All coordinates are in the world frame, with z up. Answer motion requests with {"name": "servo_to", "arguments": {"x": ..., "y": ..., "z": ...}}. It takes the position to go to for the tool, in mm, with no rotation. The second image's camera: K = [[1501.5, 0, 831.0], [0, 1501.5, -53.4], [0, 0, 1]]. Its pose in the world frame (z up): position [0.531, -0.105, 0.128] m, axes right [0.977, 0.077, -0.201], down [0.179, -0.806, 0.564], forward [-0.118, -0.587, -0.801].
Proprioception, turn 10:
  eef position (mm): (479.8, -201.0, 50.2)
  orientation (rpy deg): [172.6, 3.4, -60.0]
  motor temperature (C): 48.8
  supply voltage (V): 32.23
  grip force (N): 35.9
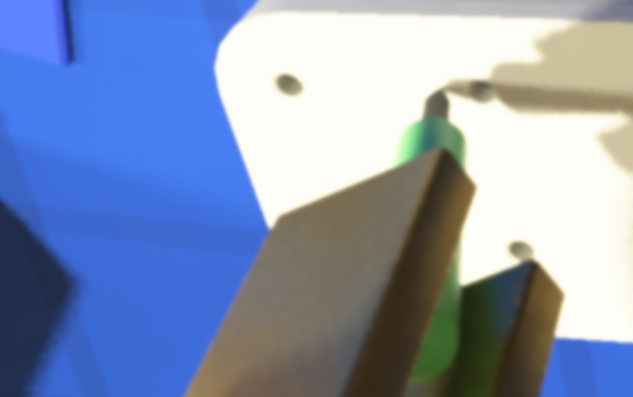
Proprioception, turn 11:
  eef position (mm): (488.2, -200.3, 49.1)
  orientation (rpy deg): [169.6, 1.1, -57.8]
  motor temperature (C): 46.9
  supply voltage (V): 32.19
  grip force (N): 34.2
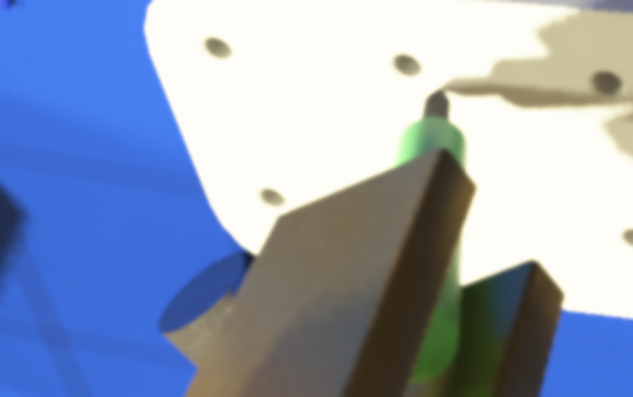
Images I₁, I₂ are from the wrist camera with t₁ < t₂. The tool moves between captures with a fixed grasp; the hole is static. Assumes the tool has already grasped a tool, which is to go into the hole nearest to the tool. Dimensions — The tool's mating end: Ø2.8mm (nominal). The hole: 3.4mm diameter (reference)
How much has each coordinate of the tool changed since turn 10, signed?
(8.4, 0.7, -1.1)
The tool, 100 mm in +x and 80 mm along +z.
{"name": "servo_to", "arguments": {"x": 588.2, "y": -200.3, "z": 129.1}}
